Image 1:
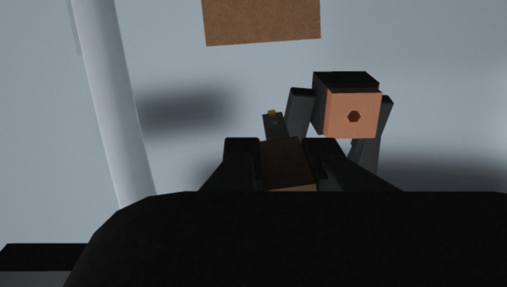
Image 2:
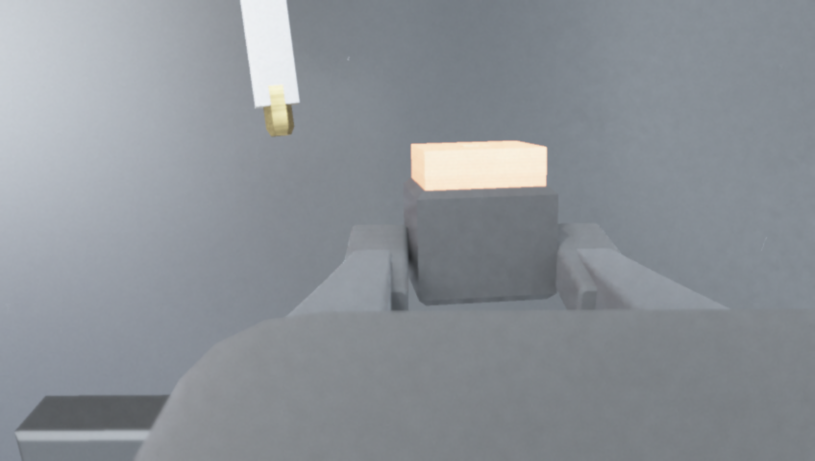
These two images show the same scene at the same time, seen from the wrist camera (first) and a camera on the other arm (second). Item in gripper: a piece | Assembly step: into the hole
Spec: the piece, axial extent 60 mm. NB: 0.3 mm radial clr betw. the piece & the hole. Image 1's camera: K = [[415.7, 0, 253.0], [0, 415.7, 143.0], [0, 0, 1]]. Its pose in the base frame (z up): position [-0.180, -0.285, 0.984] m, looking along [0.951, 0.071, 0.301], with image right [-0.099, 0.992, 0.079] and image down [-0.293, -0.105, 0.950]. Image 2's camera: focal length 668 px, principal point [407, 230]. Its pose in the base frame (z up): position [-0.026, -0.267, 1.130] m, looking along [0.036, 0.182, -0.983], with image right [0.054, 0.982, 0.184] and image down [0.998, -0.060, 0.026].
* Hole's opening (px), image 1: [354, 116]
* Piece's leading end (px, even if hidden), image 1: [271, 114]
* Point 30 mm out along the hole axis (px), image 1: [386, 153]
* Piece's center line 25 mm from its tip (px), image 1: [277, 138]
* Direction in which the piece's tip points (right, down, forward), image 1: [-0.03, -0.36, 0.93]
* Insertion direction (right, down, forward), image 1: [-0.11, -0.44, 0.89]
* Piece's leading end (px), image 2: [281, 135]
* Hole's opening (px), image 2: [474, 145]
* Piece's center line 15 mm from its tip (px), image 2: [268, 41]
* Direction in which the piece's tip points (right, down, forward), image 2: [0.11, 0.99, 0.11]
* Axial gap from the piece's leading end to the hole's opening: 2 mm
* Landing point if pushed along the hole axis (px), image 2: [282, 150]
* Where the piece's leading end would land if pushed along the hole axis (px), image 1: [270, 111]
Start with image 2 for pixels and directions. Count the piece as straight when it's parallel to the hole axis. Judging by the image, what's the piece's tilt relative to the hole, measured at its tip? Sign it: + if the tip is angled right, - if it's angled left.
5°
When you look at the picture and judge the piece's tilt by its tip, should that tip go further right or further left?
The tip should go further left.
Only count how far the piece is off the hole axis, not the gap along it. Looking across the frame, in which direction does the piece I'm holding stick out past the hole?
To the left.
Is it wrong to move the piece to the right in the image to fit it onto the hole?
No
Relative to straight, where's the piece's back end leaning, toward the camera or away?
It's leaning away from the camera.
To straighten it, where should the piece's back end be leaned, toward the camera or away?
It should be leaned toward the camera.
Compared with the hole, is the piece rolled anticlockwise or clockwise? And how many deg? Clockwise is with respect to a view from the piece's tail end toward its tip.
9° anticlockwise
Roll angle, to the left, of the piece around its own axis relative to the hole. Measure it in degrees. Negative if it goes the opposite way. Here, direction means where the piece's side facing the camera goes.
-9
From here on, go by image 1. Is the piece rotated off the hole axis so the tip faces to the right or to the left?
Right
